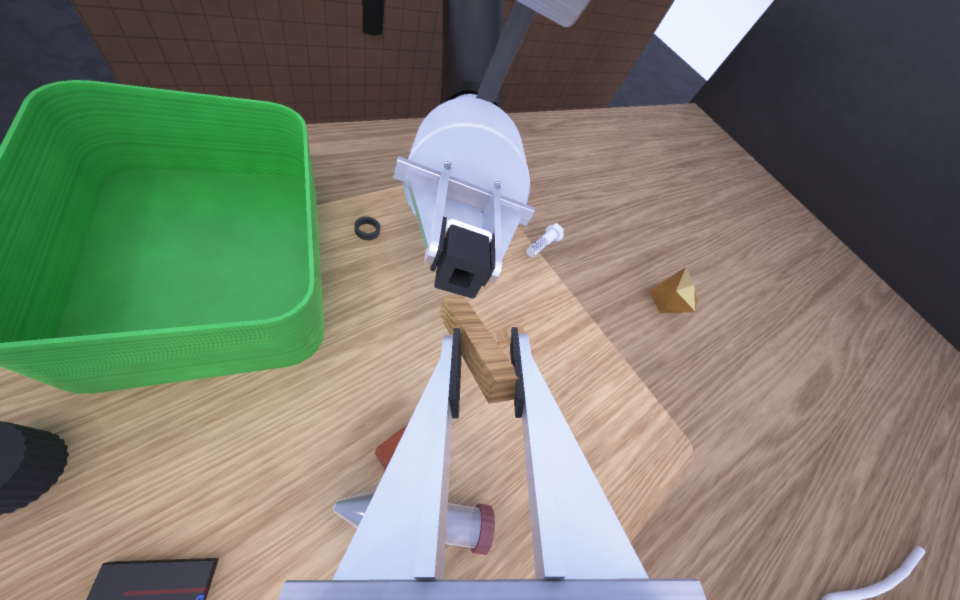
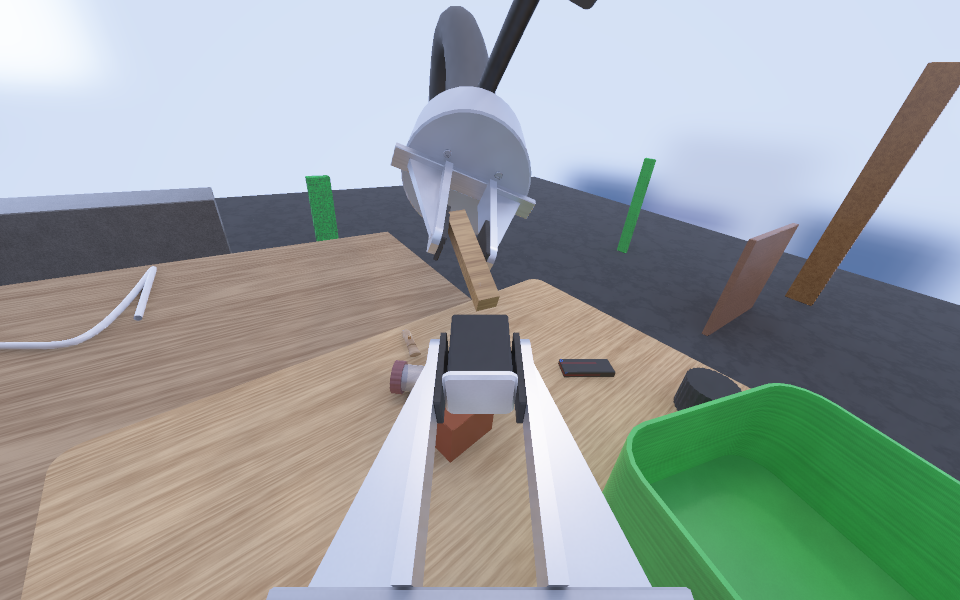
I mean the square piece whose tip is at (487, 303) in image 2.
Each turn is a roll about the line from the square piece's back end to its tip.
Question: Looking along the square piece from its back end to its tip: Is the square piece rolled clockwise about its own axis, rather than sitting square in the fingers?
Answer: Yes

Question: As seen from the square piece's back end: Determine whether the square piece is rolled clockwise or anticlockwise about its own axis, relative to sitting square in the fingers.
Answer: Clockwise

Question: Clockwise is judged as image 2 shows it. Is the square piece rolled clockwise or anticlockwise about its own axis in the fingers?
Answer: Anticlockwise
